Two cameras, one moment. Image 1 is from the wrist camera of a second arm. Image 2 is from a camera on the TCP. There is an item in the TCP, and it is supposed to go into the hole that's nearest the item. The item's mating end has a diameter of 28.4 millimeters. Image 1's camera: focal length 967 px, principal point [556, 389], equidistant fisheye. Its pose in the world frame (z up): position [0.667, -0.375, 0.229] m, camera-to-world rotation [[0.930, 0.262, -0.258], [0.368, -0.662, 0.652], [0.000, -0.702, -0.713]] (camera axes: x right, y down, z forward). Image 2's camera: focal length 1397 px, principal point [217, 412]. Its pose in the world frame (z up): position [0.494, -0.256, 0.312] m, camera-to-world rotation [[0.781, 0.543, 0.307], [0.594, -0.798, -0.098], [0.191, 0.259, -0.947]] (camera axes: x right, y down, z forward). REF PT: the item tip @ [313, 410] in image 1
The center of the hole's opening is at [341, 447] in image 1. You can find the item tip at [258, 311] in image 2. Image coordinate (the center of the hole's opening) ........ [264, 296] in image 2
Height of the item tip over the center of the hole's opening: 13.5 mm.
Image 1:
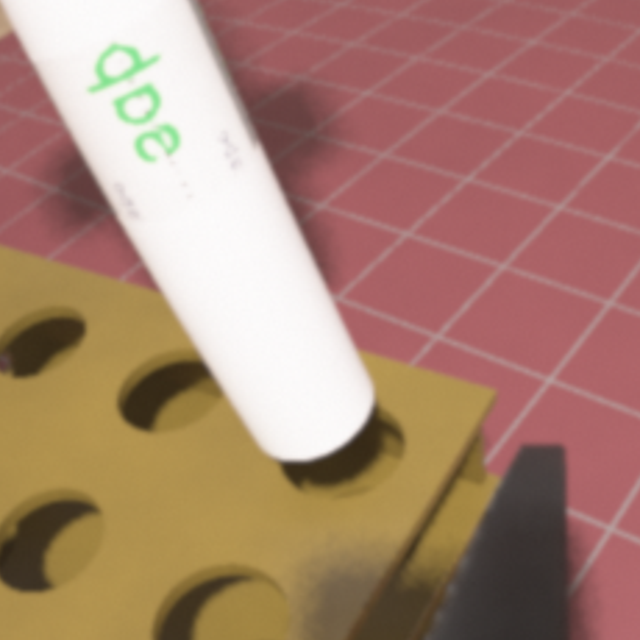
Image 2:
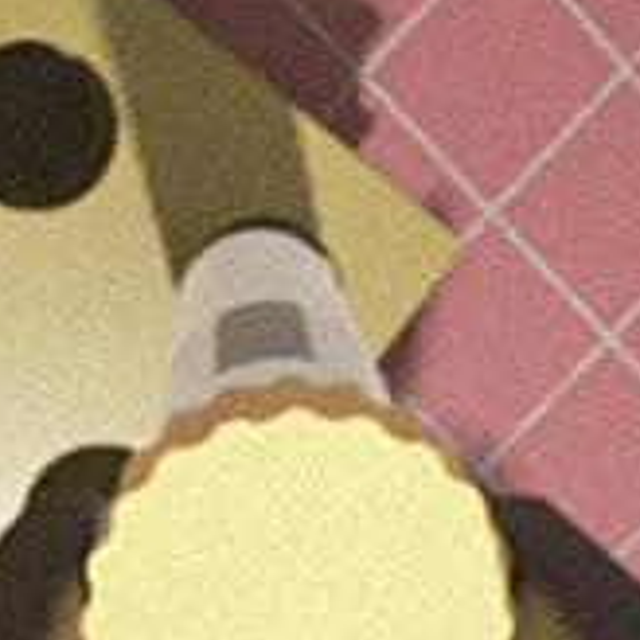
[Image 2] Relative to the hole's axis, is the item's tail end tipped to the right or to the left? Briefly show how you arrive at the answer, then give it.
Tip at [258, 311]
50 mm back along its center line: [267, 379]
If it were straight, that would be at [336, 379]
The difference has a component of 67.4 px to the left
At about 6.91 px/mm, that's 67.4 / 6.91 = 9.8 mm
Its tail end leans asin(9.8 / 50) = 11° that way, so its tip points to the right
=> left
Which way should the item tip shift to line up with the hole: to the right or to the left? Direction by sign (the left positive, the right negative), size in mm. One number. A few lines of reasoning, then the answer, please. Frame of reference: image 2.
Tip at [258, 311], hole at [264, 296]
Gap along the axis ≈ 13.5 mm
Pushed straight in, it lands at [242, 297]
Its miss has a component of 21.4 px to the left
Scale that way ≈ 5.31 px/mm
Offset = 21.4 / 5.31 = 4.0 mm
=> -4.0
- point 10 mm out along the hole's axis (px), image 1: [334, 418]
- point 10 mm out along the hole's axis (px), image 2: [276, 307]
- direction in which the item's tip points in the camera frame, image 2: [0.00, -0.26, 0.97]
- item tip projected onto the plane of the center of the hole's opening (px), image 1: [324, 451]
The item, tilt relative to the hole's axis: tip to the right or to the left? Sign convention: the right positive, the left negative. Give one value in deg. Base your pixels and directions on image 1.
+11
